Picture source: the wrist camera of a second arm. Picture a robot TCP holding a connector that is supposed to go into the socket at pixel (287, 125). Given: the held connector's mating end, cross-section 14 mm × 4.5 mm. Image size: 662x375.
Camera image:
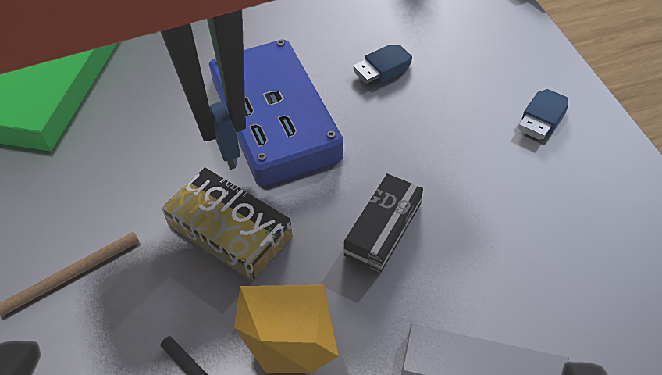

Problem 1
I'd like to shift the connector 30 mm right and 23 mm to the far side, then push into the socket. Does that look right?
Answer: No. Swing the connector's top 3° to the far side, pivoting on its lower end. Then make that move, and guide it straight in.
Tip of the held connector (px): (229, 157)
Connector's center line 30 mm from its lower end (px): (220, 115)
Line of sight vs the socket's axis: 43°
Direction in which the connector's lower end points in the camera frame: [0.01, 0.56, 0.83]
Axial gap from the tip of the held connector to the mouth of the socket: 10 mm
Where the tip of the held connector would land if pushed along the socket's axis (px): (233, 171)
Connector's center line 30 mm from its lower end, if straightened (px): (219, 112)
